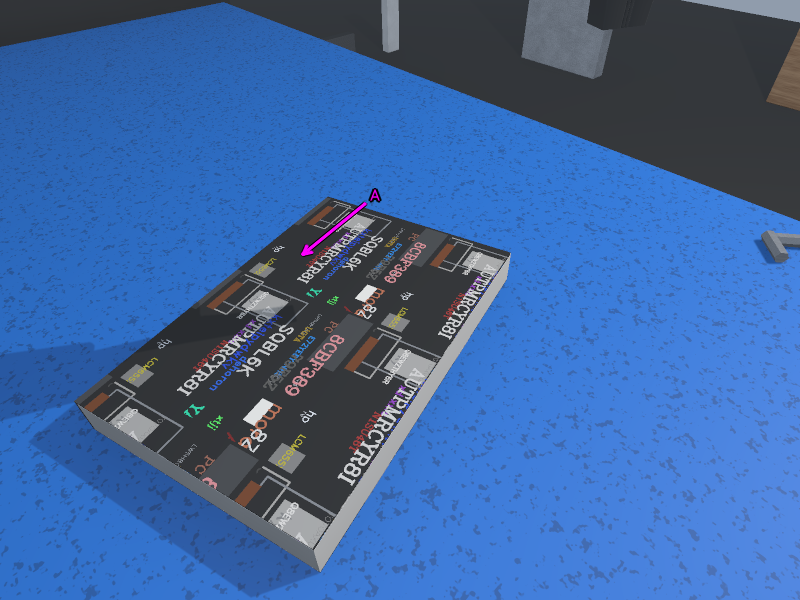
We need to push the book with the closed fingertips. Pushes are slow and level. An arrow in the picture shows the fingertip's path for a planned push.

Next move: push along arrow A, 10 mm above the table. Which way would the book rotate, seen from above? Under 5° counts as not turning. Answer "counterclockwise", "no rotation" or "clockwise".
counterclockwise
